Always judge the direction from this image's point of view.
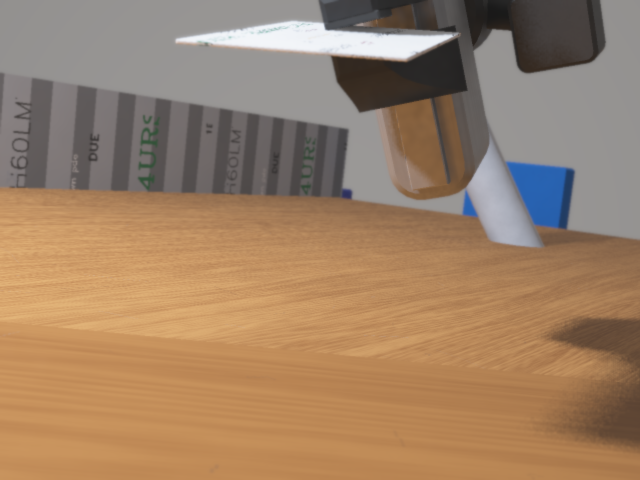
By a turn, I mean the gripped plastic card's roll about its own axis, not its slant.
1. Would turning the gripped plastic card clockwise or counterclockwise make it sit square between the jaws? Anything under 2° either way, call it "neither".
counterclockwise
